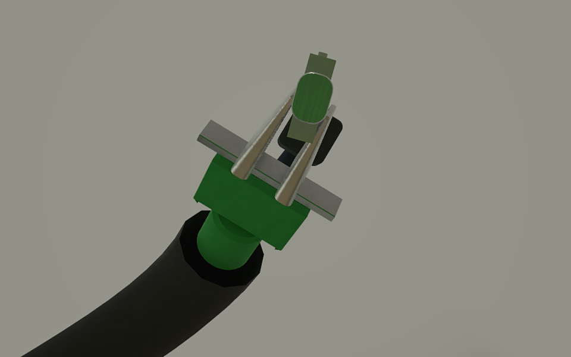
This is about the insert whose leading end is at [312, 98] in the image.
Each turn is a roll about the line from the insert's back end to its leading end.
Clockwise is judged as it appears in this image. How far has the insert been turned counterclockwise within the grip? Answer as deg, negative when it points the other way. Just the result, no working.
16
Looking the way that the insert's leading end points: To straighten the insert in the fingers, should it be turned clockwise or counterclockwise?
counterclockwise
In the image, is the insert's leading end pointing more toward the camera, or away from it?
toward
